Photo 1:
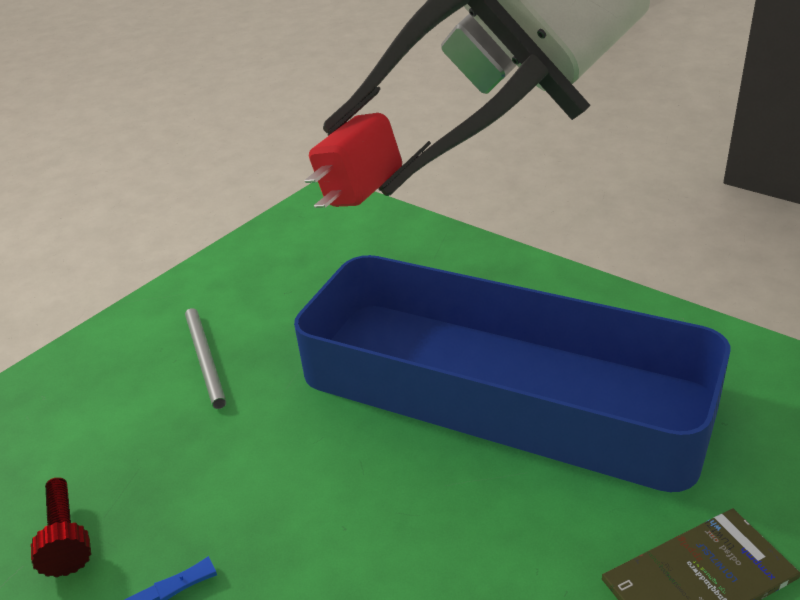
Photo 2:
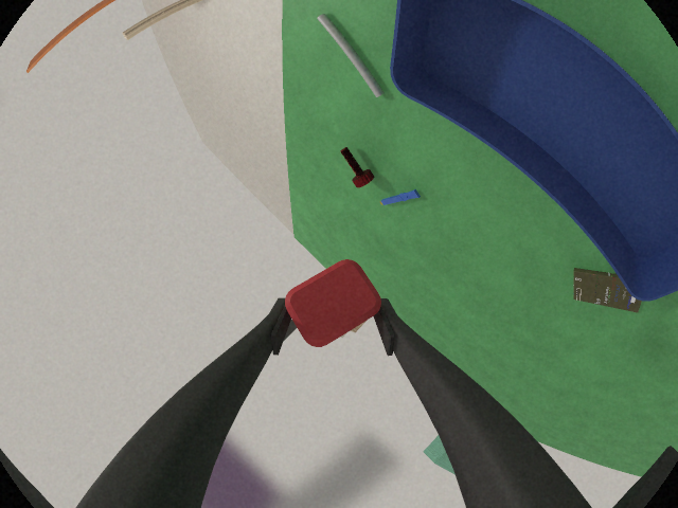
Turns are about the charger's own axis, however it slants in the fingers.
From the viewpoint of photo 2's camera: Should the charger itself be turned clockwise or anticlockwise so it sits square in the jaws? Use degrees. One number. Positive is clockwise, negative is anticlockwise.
32
